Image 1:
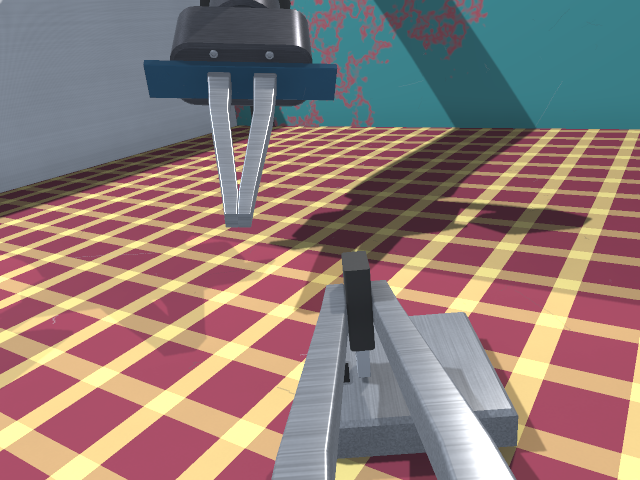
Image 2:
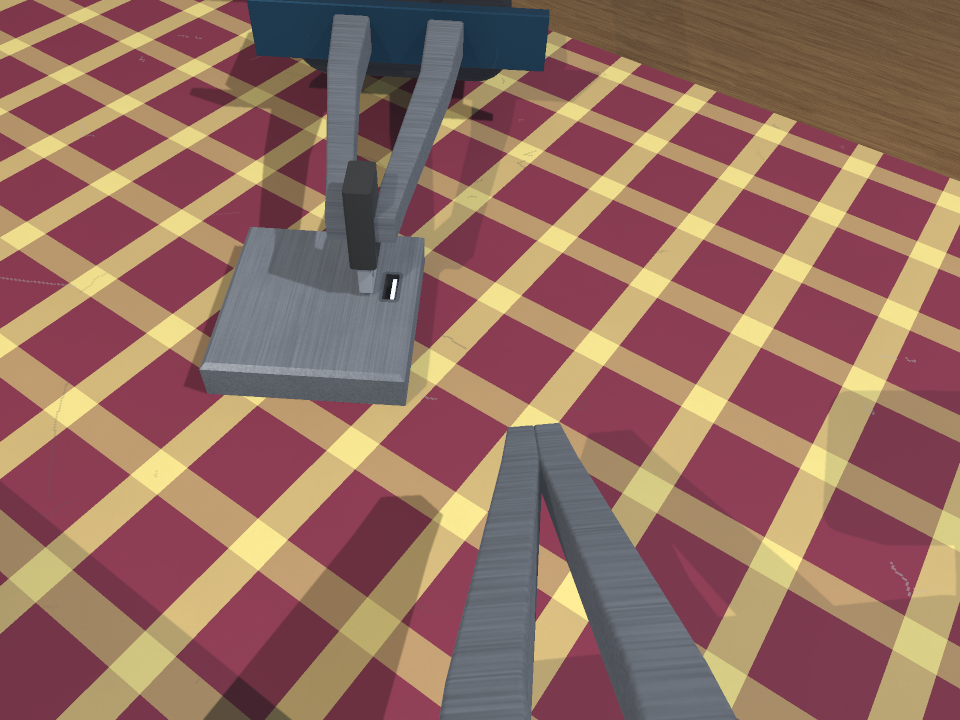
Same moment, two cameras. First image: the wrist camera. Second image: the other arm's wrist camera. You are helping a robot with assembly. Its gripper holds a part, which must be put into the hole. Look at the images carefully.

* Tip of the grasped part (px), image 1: [363, 368]
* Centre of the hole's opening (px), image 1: [342, 372]
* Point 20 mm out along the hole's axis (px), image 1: [338, 324]
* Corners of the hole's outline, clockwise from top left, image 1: [335, 363], [348, 362], [350, 382], [336, 383]
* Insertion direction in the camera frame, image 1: [0.09, 0.93, 0.35]
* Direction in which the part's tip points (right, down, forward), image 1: [0.09, 0.93, 0.35]
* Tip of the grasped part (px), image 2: [368, 280]
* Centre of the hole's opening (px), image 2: [390, 286]
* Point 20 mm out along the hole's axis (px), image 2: [388, 241]
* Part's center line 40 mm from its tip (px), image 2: [359, 183]
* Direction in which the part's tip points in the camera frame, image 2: [-0.04, 0.65, 0.76]
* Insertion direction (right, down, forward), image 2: [-0.04, 0.65, 0.76]
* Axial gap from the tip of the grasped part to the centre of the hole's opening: 1.7 mm
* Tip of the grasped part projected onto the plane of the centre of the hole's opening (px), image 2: [368, 284]
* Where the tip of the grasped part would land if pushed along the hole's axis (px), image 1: [363, 372]
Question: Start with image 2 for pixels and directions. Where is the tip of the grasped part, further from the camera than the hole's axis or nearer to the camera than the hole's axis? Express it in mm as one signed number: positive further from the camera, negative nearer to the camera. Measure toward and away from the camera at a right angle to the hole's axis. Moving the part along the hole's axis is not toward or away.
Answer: 1.8
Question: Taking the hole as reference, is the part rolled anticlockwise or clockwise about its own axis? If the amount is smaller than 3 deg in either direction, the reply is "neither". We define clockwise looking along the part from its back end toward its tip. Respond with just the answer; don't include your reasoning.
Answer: neither
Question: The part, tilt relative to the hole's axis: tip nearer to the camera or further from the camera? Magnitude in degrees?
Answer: 0 deg
